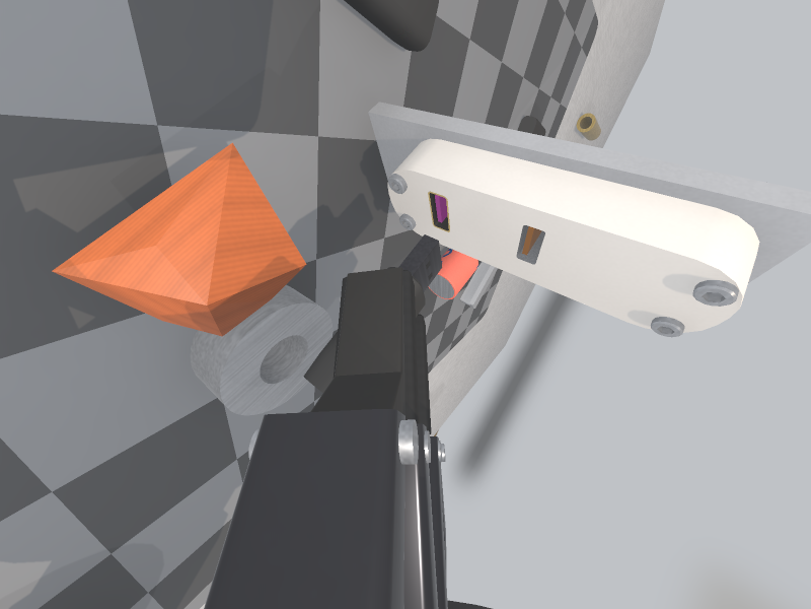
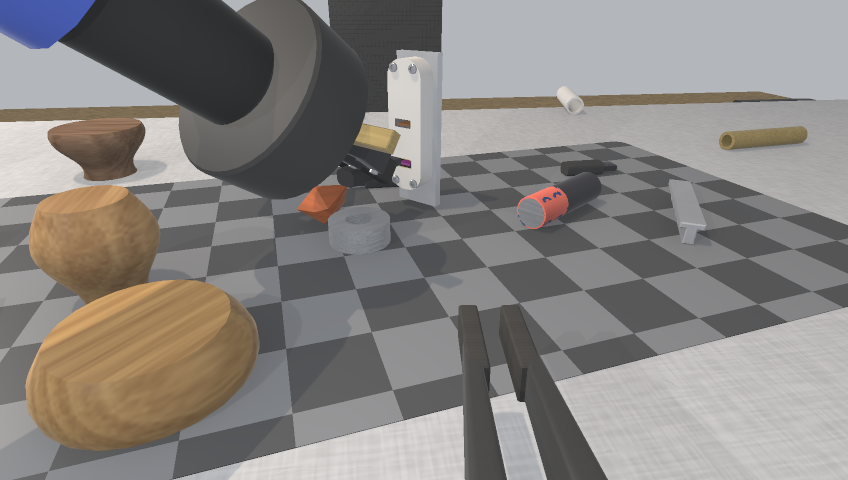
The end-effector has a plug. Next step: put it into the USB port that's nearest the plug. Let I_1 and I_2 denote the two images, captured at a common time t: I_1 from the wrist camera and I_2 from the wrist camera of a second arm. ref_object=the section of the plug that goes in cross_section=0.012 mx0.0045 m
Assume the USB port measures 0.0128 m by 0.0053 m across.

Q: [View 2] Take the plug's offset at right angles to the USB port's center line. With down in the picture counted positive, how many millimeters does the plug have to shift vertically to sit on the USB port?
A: 4.0 mm
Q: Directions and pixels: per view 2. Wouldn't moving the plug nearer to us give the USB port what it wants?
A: No
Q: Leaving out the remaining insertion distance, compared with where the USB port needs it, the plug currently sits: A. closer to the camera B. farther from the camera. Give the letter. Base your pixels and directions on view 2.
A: A
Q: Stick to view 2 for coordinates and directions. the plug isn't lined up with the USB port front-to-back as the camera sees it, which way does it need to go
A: back, away from the camera
